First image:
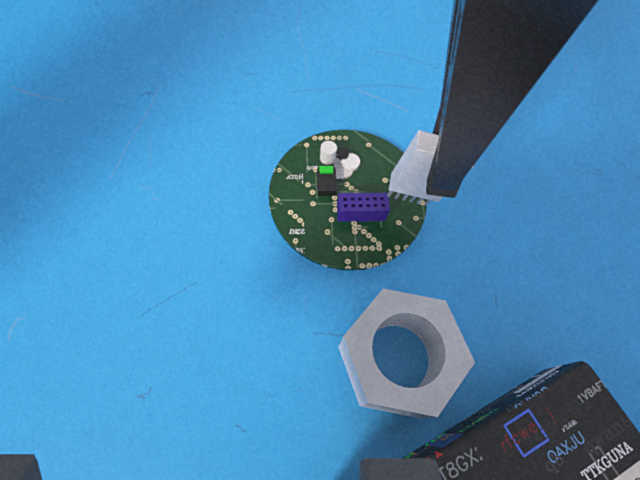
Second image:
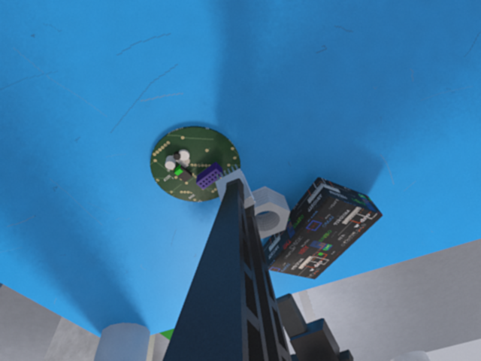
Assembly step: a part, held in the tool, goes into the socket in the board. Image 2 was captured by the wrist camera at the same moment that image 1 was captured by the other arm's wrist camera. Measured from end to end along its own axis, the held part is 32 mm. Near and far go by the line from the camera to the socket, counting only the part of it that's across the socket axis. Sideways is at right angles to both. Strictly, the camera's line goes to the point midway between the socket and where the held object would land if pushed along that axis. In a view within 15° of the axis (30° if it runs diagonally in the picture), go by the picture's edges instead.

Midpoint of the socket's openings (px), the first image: [364, 201]
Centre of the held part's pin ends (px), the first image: [407, 196]
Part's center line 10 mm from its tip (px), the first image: [418, 183]
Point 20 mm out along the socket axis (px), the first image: [373, 169]
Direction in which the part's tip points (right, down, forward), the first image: [-0.14, 0.32, 0.94]
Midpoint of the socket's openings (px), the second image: [209, 179]
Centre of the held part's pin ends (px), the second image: [227, 171]
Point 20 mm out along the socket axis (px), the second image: [210, 200]
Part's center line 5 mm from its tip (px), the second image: [229, 176]
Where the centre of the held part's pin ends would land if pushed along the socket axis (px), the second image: [226, 167]
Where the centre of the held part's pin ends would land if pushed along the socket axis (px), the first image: [404, 202]

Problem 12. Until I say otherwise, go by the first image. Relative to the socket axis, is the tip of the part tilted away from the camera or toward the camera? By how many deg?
Away, 2.8°

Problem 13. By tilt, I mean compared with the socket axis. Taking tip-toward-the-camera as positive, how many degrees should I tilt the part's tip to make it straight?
2.8 degrees

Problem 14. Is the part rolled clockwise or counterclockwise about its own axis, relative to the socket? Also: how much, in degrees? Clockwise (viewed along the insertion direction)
Clockwise, 12.5°

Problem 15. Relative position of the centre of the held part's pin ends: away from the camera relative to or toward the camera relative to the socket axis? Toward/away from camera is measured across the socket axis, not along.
Away

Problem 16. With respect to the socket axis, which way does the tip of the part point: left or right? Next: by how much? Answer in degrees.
Left, 6.7°

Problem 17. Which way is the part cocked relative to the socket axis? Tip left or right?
Left

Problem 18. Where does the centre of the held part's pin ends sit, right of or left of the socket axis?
Right
